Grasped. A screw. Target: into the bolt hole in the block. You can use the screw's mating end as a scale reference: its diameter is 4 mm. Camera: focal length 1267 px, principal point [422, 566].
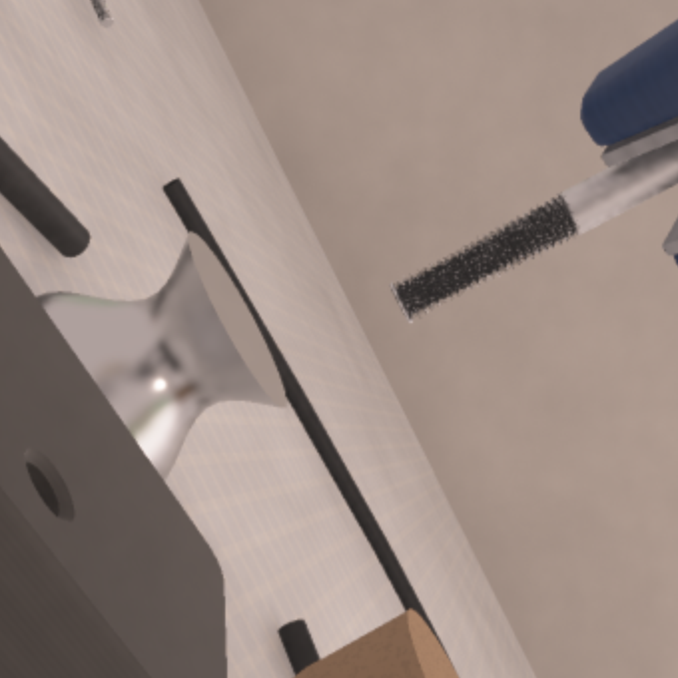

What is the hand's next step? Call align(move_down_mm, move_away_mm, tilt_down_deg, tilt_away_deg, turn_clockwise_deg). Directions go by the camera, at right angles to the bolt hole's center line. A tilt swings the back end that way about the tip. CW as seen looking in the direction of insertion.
align(0.0, 0.3, 0, 0, 0)
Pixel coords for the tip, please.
[399, 303]
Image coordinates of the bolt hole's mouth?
[50, 485]
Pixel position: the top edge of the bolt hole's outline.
[34, 457]
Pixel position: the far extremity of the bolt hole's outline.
[59, 480]
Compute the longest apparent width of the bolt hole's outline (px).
63
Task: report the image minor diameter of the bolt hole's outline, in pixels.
21
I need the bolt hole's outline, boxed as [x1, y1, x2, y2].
[31, 457, 68, 512]
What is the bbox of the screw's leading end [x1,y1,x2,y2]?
[388, 282, 409, 324]
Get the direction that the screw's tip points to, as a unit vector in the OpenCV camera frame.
[-0.89, 0.44, 0.11]
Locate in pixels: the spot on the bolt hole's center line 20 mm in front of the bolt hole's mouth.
[246, 383]
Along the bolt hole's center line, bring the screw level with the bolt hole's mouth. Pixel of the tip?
[49, 485]
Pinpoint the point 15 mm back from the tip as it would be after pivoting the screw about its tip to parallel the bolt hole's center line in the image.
[556, 221]
